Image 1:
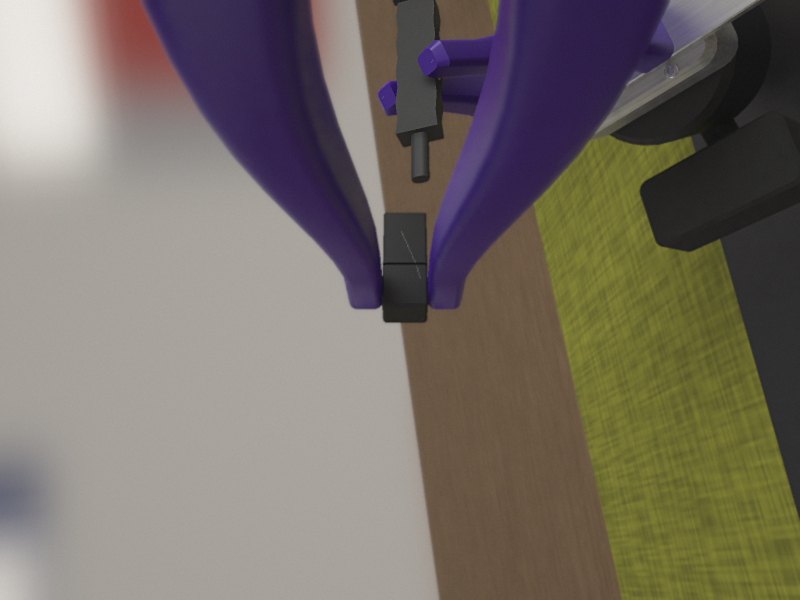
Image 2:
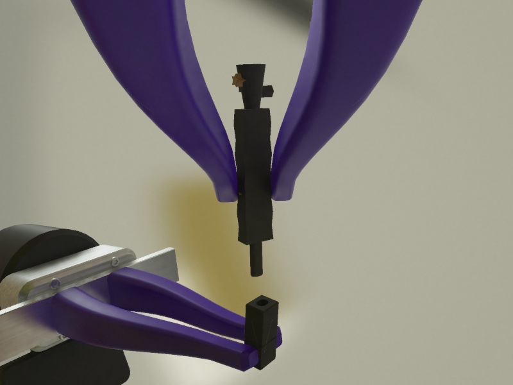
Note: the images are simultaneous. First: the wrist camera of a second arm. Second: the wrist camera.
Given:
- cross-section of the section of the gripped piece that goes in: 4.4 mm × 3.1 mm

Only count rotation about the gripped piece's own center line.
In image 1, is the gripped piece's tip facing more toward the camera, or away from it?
toward
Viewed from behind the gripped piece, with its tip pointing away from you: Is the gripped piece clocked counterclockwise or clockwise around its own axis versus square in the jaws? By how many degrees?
counterclockwise, 32°
